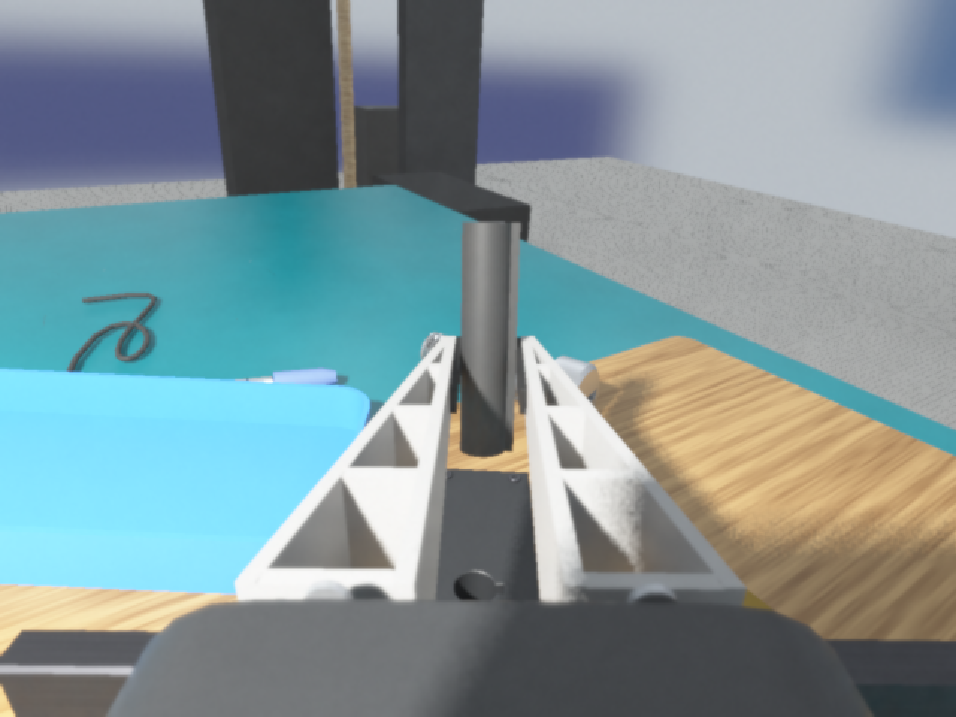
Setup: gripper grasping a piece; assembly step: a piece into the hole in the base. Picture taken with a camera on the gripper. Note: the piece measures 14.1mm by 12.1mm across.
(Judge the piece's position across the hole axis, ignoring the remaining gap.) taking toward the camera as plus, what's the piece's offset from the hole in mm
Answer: -4.0 mm
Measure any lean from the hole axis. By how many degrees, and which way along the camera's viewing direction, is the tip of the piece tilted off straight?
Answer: 13° toward the camera
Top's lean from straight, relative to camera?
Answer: 13° away from the camera.
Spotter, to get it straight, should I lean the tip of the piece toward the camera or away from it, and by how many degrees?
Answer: Away from the camera, 13°
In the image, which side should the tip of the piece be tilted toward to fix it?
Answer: Left
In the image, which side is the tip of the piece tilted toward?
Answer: Right
